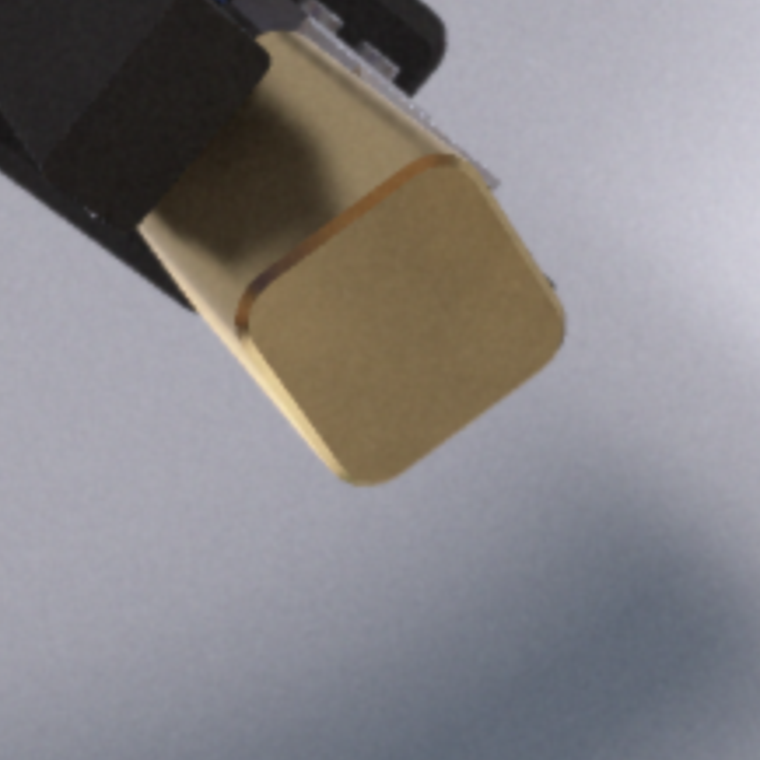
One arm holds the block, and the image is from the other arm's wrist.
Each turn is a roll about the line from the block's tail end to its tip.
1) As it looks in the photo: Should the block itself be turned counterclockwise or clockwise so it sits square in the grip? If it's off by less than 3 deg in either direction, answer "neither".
Counterclockwise
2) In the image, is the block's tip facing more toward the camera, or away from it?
Toward
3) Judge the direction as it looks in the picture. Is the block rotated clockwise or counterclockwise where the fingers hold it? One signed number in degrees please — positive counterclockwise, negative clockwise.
-15
